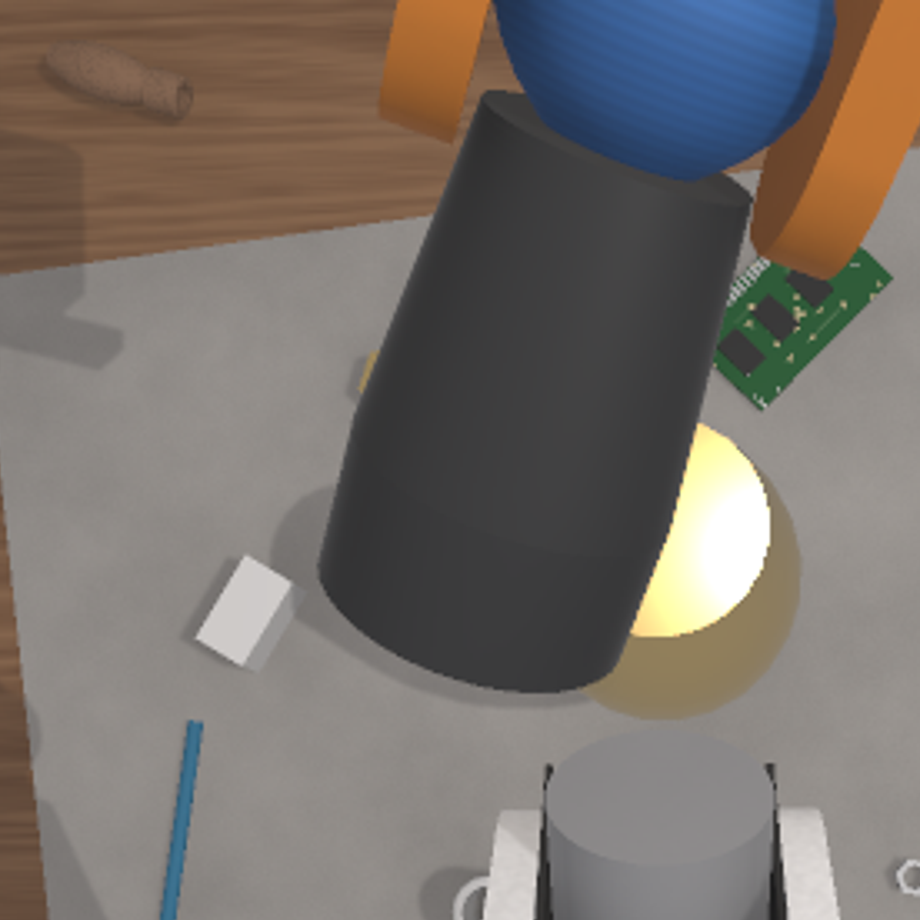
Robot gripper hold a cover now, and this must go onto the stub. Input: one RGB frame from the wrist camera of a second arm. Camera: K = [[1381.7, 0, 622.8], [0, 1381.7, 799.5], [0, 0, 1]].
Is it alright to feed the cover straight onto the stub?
No. Swing the cover's tail end 21° to the left, pivoting on its leading end. Shift the cover 0.0124 m to the right and 0.0029 m toward the viewer. Then guide it straight on.
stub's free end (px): (659, 793)
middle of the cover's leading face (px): (472, 605)
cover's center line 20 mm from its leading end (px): (563, 322)
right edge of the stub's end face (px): (773, 787)
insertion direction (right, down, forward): [0.02, 0.81, 0.59]
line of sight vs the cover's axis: 63°
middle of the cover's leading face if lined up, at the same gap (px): (658, 617)
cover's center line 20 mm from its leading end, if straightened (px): (444, 306)
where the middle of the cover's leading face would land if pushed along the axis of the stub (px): (489, 778)
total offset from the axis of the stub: 0.0128 m
